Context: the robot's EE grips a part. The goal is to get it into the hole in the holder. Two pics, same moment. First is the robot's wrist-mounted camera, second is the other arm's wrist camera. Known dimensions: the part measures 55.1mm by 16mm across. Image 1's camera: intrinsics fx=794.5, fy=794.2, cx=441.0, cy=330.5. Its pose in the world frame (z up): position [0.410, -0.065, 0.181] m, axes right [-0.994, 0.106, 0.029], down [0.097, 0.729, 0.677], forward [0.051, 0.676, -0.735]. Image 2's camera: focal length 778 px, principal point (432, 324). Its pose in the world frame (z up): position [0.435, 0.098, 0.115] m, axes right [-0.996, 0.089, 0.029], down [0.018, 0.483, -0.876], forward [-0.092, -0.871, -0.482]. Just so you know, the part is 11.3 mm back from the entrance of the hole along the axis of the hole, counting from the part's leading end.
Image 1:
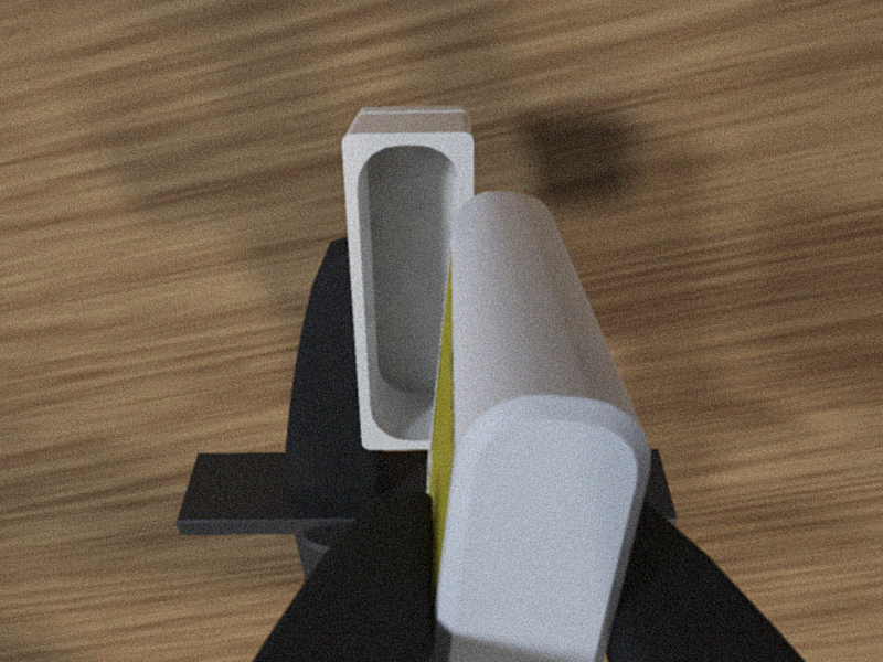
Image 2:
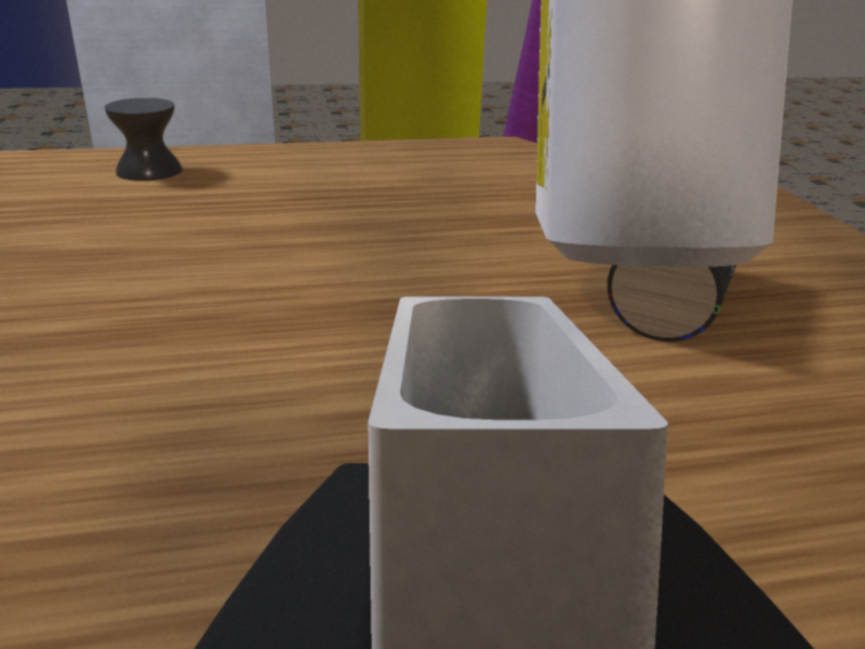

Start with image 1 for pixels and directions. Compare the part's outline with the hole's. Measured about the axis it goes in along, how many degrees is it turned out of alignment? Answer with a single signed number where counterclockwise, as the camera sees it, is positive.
-6 degrees
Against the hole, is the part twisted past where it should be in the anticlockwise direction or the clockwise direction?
clockwise
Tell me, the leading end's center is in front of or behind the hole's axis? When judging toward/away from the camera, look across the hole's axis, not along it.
Behind
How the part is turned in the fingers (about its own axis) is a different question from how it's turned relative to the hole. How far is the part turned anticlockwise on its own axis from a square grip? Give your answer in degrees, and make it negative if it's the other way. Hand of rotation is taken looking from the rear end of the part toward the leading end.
-6
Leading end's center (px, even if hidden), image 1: (487, 350)
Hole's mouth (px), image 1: (413, 305)
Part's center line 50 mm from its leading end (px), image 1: (508, 551)
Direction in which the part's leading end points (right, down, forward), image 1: [0.01, -0.42, 0.91]
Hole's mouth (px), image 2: (489, 339)
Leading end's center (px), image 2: (619, 236)
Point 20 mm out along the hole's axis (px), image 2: (491, 149)
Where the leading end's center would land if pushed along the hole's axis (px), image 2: (614, 346)
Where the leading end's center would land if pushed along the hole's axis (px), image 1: (484, 323)
